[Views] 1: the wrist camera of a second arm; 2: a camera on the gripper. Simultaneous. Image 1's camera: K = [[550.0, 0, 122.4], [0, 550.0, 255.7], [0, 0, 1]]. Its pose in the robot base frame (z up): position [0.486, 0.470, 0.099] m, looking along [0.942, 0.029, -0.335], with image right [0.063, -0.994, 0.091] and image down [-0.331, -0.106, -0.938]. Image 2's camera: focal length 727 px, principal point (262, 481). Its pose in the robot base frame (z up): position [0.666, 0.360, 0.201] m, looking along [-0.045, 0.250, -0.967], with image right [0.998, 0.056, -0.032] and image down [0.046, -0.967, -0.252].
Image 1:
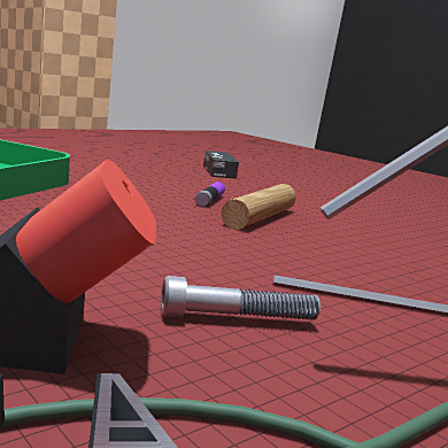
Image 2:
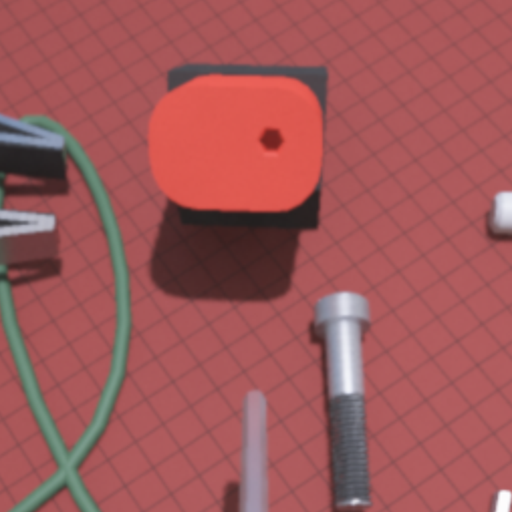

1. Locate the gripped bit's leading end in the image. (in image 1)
(323, 214)
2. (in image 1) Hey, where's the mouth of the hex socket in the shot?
(127, 188)
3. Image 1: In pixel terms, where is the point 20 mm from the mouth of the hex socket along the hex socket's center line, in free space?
(179, 149)
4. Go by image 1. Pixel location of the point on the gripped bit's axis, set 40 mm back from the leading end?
(441, 139)
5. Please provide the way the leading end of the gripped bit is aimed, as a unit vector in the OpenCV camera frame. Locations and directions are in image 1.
[-0.82, 0.55, 0.17]
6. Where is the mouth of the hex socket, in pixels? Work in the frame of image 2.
(270, 142)
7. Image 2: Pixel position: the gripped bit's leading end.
(254, 399)
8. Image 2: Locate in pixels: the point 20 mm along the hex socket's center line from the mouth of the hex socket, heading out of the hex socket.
(265, 156)
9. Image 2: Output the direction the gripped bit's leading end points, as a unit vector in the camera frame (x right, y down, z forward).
[-0.01, -0.58, 0.82]
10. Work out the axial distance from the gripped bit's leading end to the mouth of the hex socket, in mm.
44 mm
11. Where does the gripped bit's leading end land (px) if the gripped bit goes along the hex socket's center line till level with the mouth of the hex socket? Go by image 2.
(267, 323)
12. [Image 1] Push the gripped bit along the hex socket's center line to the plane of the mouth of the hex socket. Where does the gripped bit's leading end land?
(206, 290)
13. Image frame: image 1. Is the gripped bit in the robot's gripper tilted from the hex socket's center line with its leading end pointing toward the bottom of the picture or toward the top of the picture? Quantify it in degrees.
up, 1 degree
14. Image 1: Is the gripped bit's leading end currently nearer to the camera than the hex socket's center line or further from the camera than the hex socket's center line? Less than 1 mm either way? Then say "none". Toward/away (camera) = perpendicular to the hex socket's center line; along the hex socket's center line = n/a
further
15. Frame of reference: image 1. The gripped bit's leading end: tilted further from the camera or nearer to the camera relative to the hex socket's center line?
nearer
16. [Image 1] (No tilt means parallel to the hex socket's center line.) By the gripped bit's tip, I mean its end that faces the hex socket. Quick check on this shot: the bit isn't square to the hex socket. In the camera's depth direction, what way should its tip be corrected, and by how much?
Away from the camera, 5°
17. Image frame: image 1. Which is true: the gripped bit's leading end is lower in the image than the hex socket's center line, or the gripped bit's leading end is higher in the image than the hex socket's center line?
lower
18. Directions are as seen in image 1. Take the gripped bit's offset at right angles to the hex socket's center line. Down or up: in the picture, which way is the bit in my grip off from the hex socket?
down
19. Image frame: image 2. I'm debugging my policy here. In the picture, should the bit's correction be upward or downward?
Upward
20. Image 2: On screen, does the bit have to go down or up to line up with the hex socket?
Up
